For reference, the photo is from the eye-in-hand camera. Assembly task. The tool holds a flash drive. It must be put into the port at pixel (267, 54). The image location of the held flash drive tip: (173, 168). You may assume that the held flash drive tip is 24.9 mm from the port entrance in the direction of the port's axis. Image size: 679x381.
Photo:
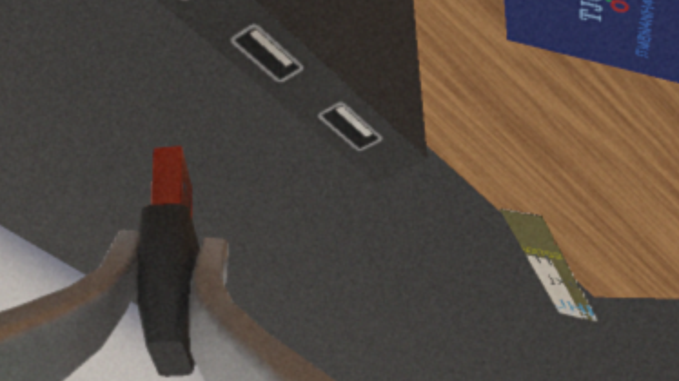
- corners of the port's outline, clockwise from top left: (233, 40), (254, 26), (300, 67), (279, 80)
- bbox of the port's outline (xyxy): [233, 26, 300, 80]
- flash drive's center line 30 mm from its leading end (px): (170, 338)
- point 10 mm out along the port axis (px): (266, 96)
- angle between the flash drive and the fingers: 41 deg
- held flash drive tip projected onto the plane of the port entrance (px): (184, 56)
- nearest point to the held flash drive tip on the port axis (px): (264, 166)

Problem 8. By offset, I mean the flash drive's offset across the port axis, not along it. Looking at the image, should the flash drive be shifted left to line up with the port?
No

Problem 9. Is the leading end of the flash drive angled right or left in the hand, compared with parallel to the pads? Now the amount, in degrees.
left, 6 deg

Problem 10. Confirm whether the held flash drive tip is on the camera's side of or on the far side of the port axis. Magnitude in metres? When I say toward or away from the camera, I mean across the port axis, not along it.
far side, 0.0022 m

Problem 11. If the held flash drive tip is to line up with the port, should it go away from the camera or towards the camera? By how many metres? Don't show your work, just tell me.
towards, 0.0022 m

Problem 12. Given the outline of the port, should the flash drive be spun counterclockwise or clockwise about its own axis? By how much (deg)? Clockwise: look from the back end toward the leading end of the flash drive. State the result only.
counterclockwise, 36 deg

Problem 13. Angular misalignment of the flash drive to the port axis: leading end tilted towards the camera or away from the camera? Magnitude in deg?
towards, 3 deg

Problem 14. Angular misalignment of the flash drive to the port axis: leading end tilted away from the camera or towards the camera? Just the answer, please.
towards

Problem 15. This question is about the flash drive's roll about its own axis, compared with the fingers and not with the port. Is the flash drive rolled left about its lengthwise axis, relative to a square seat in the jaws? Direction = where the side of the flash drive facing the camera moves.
yes

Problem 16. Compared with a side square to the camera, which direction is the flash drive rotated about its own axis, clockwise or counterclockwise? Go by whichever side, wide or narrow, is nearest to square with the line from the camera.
counterclockwise
